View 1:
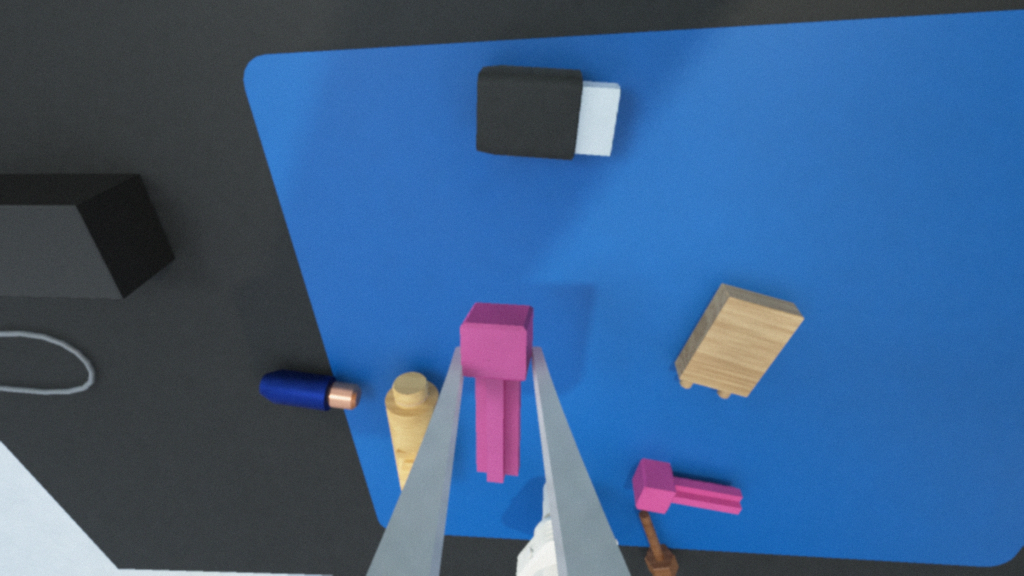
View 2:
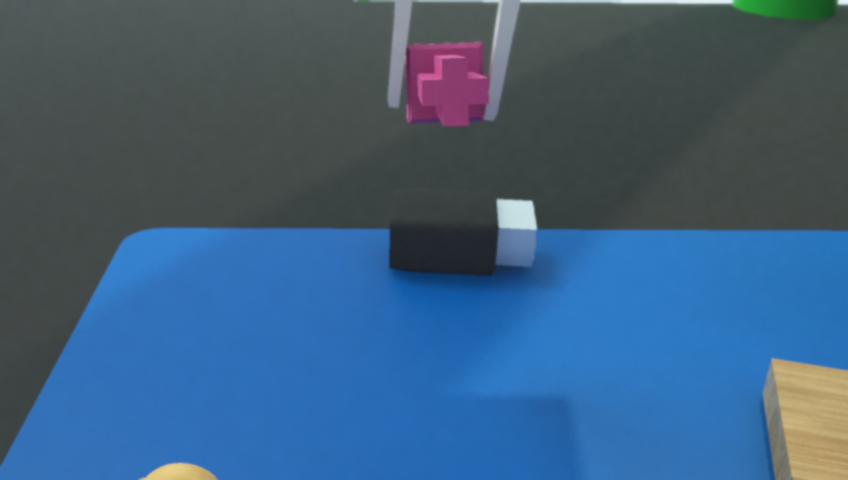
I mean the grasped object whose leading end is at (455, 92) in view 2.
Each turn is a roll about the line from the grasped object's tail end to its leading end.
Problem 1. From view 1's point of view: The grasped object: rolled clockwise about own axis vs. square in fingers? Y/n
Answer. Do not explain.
Yes
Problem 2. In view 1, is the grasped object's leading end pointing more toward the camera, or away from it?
Away
